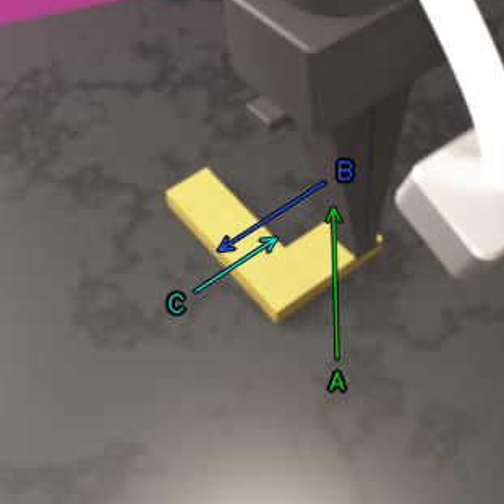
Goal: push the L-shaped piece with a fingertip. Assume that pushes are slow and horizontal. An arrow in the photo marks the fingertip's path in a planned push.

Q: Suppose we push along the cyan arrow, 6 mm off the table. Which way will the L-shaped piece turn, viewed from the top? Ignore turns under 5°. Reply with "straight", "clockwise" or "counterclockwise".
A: straight
